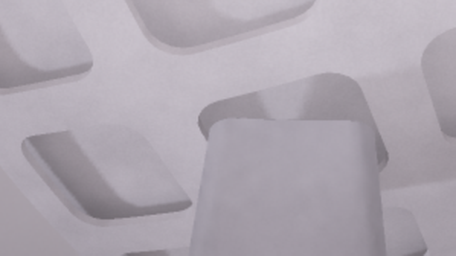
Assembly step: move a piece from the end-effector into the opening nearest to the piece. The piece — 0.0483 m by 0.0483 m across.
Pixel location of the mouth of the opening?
[296, 145]
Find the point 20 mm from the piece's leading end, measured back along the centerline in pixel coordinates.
[289, 217]
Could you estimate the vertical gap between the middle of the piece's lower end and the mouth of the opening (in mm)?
5.4 mm
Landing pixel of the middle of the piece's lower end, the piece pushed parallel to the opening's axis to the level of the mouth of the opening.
[291, 152]
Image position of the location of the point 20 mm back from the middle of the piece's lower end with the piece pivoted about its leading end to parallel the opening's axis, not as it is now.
[292, 212]
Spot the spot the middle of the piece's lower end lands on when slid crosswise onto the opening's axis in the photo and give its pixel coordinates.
[296, 157]
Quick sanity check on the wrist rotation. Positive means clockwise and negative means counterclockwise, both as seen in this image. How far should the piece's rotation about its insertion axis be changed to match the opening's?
-20°
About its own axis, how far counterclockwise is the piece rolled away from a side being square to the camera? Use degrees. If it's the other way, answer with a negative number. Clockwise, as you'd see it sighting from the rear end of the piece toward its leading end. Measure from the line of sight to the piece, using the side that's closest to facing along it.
1
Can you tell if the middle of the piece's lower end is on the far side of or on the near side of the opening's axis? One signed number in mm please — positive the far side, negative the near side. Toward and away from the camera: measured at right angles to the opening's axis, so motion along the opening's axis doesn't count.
3.4
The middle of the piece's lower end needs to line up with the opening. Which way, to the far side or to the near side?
near side
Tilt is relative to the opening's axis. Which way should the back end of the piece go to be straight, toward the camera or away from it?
Toward the camera, by 8°.
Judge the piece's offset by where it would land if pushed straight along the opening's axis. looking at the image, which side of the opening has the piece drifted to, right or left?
left
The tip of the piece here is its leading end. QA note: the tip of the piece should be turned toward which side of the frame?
Left
